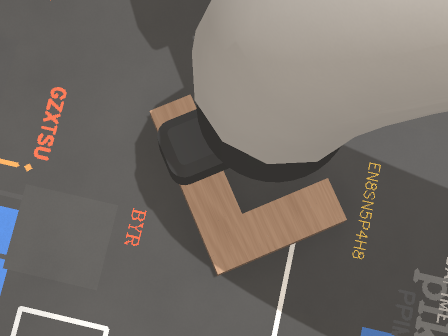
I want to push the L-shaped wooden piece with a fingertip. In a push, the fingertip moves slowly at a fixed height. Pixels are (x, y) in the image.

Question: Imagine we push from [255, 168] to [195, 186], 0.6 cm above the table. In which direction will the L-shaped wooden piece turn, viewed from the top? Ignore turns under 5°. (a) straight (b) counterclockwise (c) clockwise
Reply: b
